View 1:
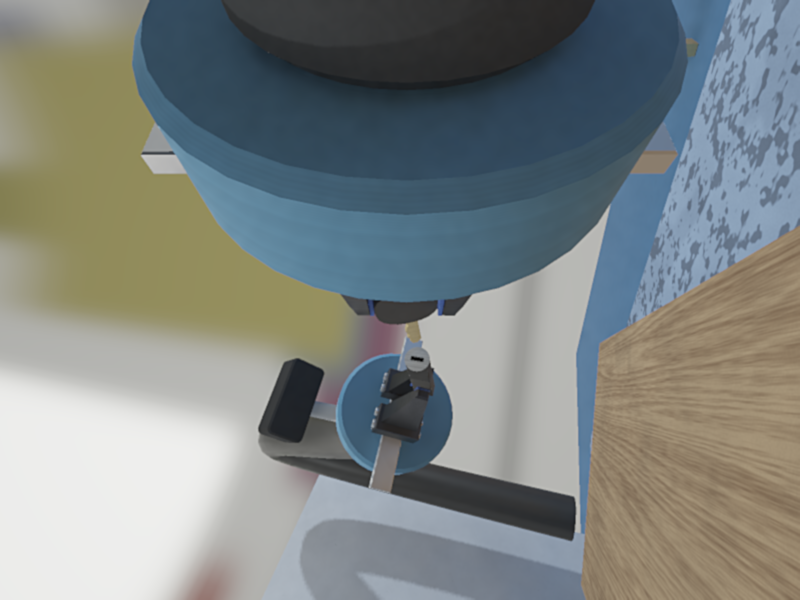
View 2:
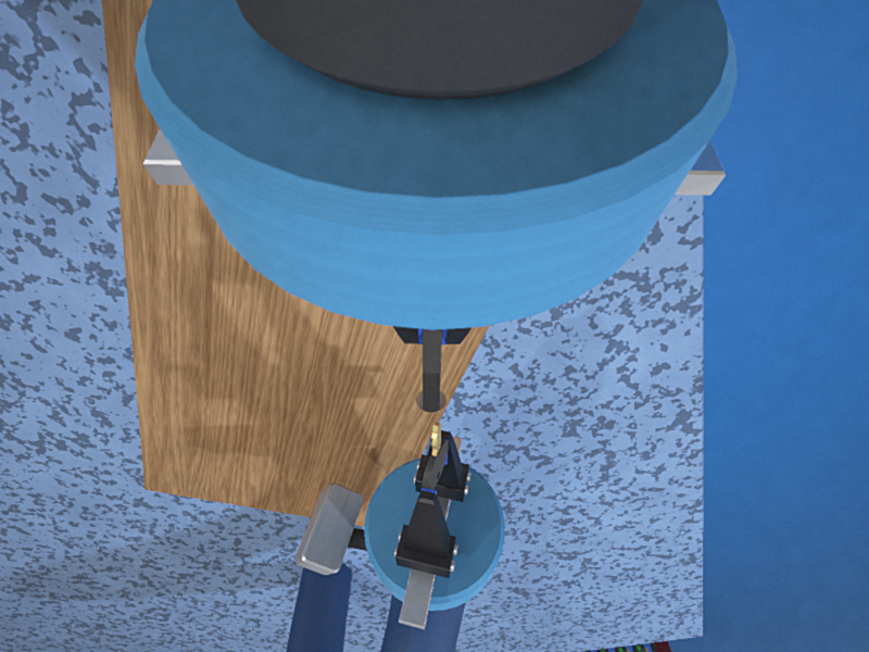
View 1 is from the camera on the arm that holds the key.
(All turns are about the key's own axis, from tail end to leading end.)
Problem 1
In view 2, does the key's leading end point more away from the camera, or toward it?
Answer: Toward
